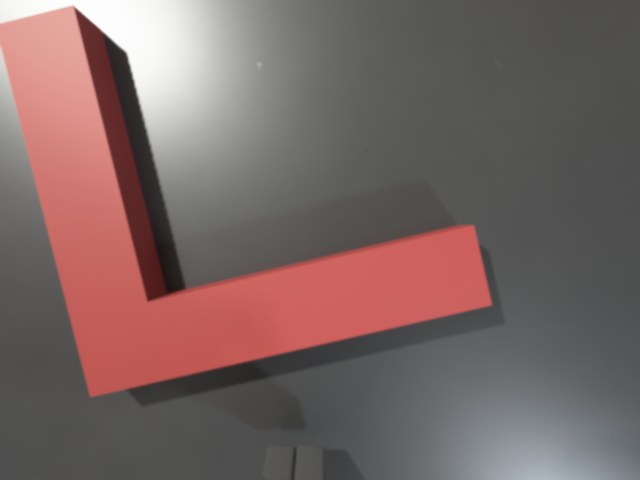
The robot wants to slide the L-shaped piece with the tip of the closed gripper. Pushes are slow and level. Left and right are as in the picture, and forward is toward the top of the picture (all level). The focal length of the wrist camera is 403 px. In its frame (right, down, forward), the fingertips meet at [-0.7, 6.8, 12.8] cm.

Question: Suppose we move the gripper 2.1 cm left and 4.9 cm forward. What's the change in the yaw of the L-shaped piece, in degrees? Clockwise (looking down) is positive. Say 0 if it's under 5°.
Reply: 0

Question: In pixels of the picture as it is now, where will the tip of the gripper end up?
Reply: [228, 302]

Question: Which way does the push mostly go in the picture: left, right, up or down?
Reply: up
